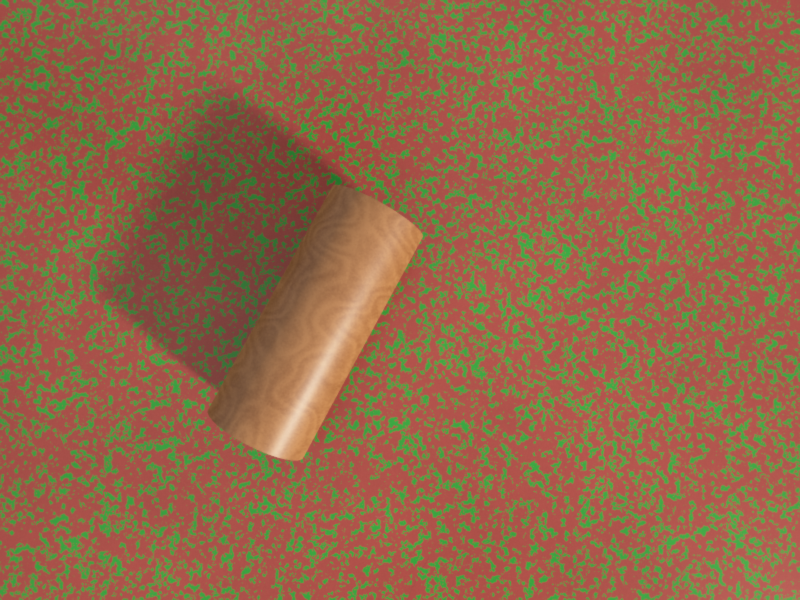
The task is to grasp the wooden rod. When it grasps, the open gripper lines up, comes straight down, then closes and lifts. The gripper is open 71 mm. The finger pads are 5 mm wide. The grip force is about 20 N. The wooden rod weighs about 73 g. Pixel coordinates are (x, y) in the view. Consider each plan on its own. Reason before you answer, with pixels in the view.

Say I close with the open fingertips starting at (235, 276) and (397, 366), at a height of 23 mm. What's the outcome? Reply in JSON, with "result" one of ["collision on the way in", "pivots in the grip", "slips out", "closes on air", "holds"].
Way in: clear.
The fingers overlap it by 17 mm from their tips.
Width at the pads: 39 mm
Once gripped, the pads press on it about 5° from head-on.
Weight: about 73 g
Center of mass: (318, 321), 0 mm horizontally from the middle of where it's gripped
The pads can hold that.
Answer: {"result": "holds"}

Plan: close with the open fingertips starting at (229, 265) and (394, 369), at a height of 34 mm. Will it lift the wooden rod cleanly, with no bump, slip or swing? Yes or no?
Way in: clear.
The fingers overlap it by 6 mm from their tips.
They meet a corner or a slope.
That's too steep for friction to hold.
Answer: No

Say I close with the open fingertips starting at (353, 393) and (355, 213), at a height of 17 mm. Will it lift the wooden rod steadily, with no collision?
Way in: a finger hits the wooden rod at (355, 198).
Answer: No.

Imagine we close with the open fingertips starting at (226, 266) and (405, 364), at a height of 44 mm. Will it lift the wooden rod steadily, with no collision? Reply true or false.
Way in: clear.
Between the pads: nothing. They close 4 mm short of it.
Answer: false

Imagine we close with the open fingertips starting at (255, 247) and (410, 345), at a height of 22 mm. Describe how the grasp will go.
Way in: clear.
The fingers overlap it by 18 mm from their tips.
Width at the pads: 39 mm
Once gripped, the pads press on it about 5° from head-on.
Weight: about 73 g
Center of mass: (318, 321), 11 mm horizontally from the middle of where it's gripped
The pads can hold that.
Answer: It's held firmly, and lifts cleanly.
